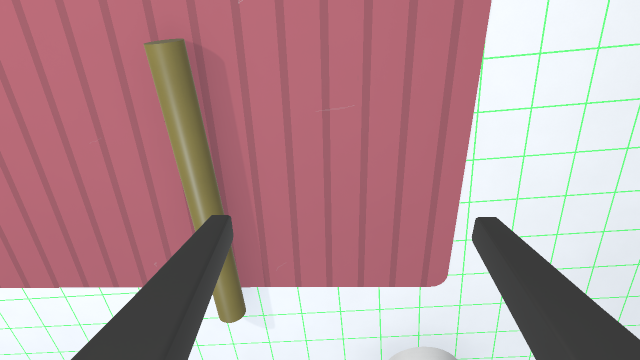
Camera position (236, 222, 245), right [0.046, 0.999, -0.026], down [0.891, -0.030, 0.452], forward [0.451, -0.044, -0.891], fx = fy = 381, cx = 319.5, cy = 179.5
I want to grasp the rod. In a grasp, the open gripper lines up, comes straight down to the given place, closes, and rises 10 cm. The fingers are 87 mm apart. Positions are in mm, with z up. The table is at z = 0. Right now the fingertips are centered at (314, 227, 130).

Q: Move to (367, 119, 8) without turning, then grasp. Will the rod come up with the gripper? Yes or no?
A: Yes

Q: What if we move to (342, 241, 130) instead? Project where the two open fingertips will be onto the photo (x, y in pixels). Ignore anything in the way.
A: (276, 285) and (498, 288)

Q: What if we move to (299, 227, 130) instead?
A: (225, 190) and (479, 191)
